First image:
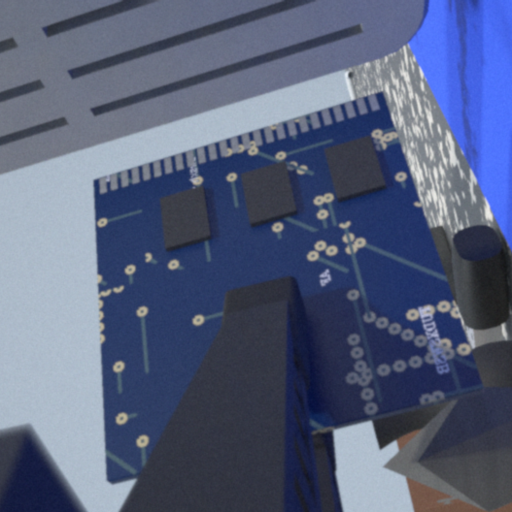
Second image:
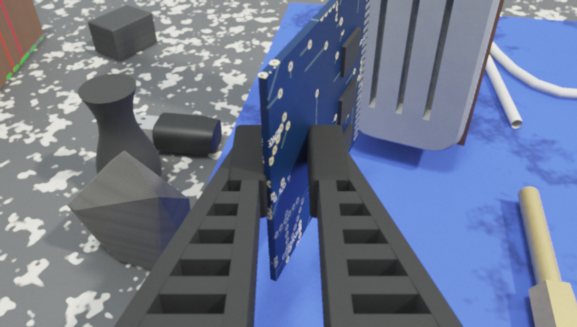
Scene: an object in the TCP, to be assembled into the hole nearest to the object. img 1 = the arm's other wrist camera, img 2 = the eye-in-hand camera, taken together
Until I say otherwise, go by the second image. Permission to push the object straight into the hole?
Yes. It's lined up and straight, so slide it straight in.
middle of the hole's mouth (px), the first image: (223, 71)
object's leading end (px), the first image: (235, 139)
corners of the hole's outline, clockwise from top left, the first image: (91, 108), (360, 23), (361, 33), (95, 116)
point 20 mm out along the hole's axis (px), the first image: (236, 148)
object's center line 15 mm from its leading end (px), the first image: (247, 204)
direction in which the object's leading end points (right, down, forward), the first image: [-0.16, -0.86, 0.49]
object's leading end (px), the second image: (362, 59)
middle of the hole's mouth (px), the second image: (380, 32)
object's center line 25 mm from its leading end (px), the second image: (328, 108)
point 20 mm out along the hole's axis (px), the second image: (359, 63)
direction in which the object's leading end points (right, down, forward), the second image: [0.41, -0.60, 0.69]
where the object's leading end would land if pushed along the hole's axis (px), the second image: (380, 32)
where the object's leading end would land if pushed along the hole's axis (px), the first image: (223, 71)
